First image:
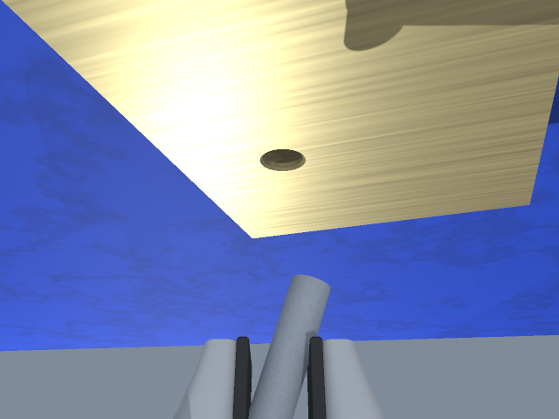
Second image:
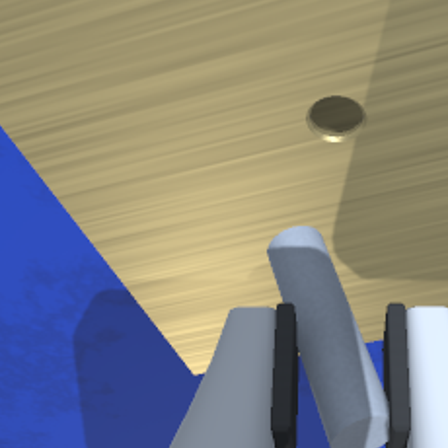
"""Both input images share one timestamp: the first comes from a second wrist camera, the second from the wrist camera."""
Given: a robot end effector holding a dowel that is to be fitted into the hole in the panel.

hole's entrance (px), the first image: x=282, y=160
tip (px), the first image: x=311, y=282
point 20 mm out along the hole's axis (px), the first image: x=283, y=236
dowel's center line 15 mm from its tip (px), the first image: x=291, y=347
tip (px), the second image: x=295, y=246
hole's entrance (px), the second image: x=336, y=119
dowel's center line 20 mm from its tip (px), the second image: x=333, y=351
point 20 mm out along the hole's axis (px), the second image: x=335, y=196
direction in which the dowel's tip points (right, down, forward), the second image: [-0.31, -0.61, 0.73]
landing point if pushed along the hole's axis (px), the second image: x=302, y=118
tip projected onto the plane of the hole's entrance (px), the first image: x=307, y=161
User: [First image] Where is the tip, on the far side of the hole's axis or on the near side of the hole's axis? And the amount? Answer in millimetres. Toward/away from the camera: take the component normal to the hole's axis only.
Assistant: 0.5 mm to the far side
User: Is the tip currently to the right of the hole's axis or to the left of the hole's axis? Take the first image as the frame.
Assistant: right
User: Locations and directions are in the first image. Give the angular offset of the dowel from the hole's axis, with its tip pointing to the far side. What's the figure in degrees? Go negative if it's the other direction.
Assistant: +1
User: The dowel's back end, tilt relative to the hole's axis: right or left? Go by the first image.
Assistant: left
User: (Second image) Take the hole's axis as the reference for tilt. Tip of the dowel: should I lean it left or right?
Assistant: Right.
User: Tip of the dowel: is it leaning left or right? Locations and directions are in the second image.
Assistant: Left.
